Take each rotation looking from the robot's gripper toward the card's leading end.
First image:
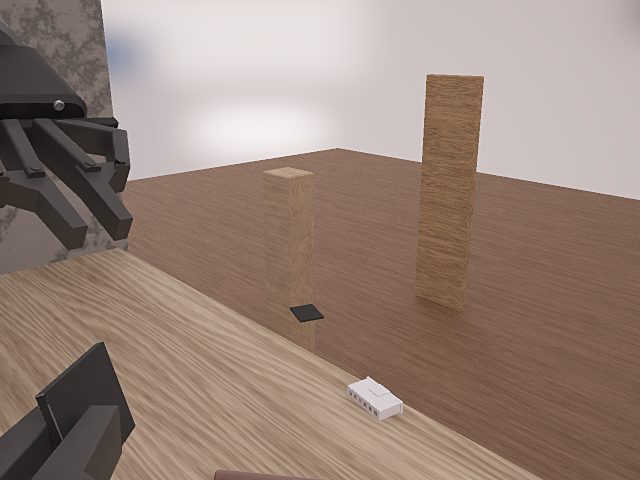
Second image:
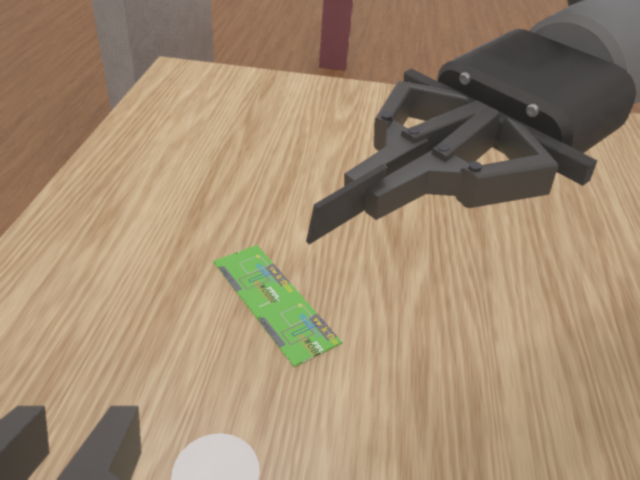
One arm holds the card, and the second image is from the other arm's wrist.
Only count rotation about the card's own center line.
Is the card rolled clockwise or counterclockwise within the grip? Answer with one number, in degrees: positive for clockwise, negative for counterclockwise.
-17

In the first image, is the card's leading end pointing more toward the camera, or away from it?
Away
